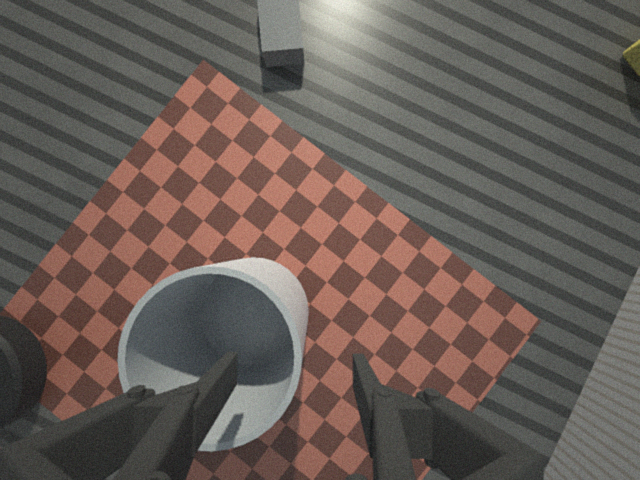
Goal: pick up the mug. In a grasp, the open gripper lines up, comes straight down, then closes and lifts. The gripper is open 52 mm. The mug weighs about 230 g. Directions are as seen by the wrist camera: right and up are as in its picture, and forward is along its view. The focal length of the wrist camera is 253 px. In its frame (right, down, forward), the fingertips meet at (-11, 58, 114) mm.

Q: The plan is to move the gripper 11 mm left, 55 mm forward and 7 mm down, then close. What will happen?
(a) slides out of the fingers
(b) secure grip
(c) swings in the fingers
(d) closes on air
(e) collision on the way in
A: b

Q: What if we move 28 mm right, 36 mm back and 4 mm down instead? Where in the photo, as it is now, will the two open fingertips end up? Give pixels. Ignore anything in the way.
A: (291, 439) and (458, 440)

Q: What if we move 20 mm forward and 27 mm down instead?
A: (249, 399) and (347, 400)

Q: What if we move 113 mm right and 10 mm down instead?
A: (486, 389) and (601, 390)

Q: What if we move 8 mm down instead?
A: (237, 384) and (352, 385)

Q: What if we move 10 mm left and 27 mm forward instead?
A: (234, 344) and (328, 345)

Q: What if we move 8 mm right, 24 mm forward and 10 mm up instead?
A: (267, 326) and (362, 328)

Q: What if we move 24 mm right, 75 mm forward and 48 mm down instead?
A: (302, 381) and (371, 382)
